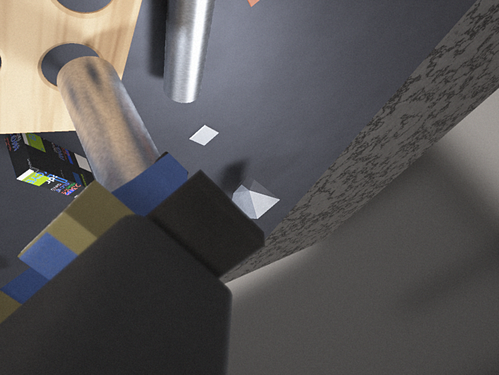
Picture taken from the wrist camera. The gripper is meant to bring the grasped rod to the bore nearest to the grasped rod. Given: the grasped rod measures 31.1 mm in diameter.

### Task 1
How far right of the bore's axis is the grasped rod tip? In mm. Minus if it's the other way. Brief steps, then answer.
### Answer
Tip at [87, 78], bore at [73, 68]
Gap along the axis ≈ 12.1 mm
Pushed straight in, it lands at [80, 63]
Its miss has a component of 8.8 px right
Scale that way ≈ 1.89 px/mm
Offset = 8.8 / 1.89 = 4.7 mm
Answer: 4.7

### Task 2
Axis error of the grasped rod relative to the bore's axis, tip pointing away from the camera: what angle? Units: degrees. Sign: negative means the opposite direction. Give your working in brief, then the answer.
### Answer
Tip at [87, 78]
50 mm back along its center line: [119, 146]
If it were straight, that would be at [118, 146]
The difference has a component of 0.5 px closer to the camera
At about 1.26 px/mm, that's 0.5 / 1.26 = 0.4 mm
Its back end leans asin(0.4 / 50) = 0° that way
Answer: 0

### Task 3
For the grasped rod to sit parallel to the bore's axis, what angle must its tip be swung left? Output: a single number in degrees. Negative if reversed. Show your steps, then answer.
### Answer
Tip at [87, 78]
50 mm back along its center line: [119, 146]
If it were straight, that would be at [118, 146]
The difference has a component of 1.1 px right
At about 2.12 px/mm, that's 1.1 / 2.12 = 0.5 mm
Its back end leans asin(0.5 / 50) = 1° that way, so its tip points left
Answer: -1

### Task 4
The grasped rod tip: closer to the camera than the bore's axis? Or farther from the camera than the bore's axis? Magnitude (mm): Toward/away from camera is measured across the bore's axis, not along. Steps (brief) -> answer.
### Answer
Tip at [87, 78], bore at [73, 68]
Gap along the axis ≈ 12.1 mm
Pushed straight in, it lands at [80, 63]
Its miss has a component of 3.4 px closer to the camera
Scale that way ≈ 1.51 px/mm
Offset = 3.4 / 1.51 = 2.3 mm
Answer: closer, 2.3 mm

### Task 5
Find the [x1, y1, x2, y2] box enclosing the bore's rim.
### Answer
[41, 44, 102, 90]

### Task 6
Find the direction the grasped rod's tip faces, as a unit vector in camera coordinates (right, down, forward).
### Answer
[-0.49, -0.79, 0.38]
